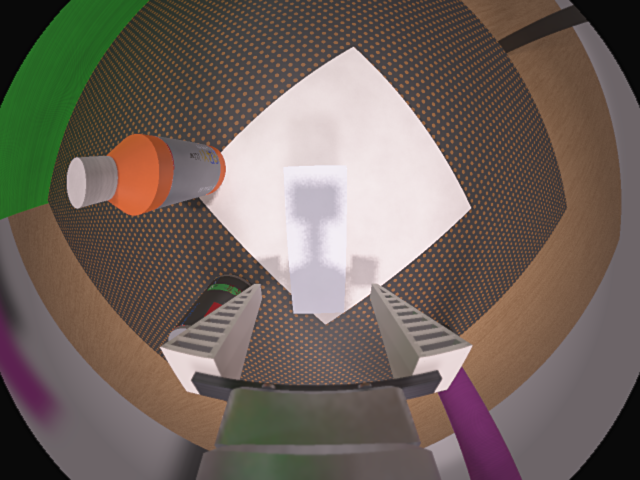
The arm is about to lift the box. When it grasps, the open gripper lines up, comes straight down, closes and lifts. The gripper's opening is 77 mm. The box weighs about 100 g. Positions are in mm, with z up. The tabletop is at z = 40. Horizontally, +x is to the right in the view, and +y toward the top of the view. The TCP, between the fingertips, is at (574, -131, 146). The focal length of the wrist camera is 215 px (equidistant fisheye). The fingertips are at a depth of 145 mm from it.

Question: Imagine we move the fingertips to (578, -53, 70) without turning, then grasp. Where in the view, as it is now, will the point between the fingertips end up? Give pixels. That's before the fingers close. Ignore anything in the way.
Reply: (319, 173)

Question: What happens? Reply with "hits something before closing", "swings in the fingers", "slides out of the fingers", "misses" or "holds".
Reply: holds
